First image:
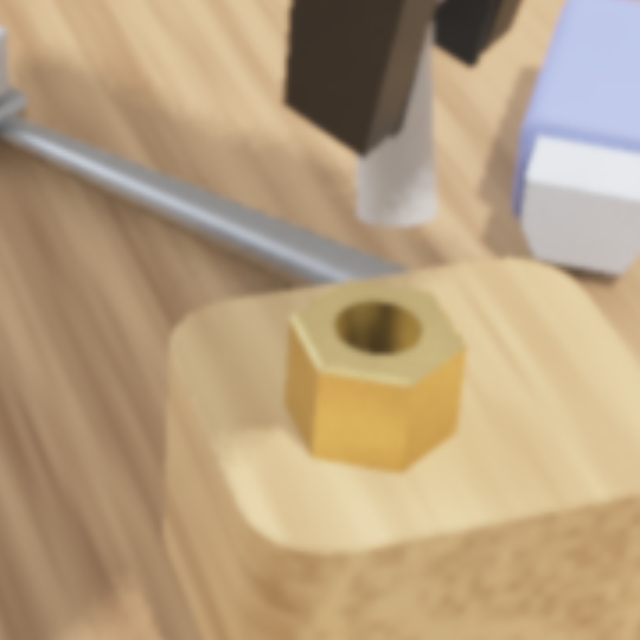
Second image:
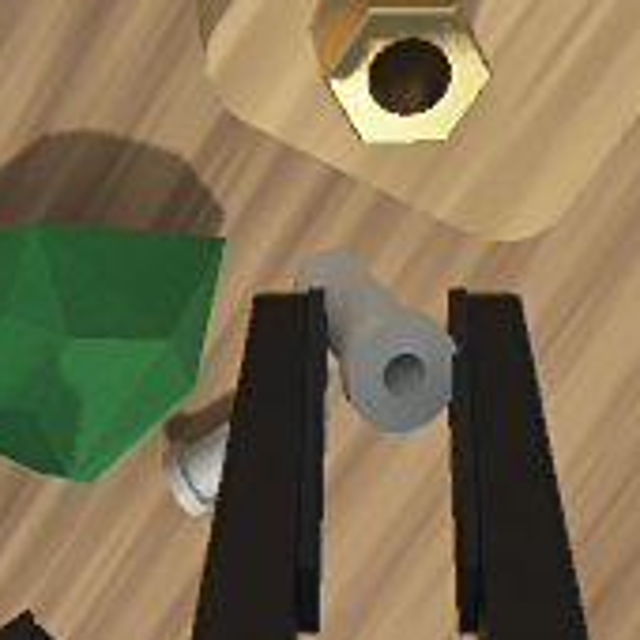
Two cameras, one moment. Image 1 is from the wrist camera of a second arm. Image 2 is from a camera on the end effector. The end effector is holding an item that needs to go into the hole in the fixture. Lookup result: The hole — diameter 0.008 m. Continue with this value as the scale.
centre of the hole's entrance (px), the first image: (378, 327)
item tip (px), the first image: (397, 213)
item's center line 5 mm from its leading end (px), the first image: (395, 152)
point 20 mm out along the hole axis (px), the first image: (396, 136)
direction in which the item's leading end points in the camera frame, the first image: [0.04, 0.96, 0.26]
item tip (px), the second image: (329, 284)
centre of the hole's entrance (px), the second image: (409, 77)
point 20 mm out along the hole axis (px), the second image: (450, 193)
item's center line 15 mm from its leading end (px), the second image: (385, 352)
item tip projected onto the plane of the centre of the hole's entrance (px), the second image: (301, 155)
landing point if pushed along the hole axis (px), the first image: (377, 417)

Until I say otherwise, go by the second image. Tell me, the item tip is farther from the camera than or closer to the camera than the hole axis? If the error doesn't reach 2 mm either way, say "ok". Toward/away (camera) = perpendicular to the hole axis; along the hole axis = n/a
farther

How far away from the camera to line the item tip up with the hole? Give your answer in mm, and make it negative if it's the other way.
-5

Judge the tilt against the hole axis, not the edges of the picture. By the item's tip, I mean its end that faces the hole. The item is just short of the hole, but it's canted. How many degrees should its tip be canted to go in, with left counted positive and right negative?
-12.3°

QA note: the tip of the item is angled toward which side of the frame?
Left

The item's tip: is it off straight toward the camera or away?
Away, by 12.1°.

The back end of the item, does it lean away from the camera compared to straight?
No
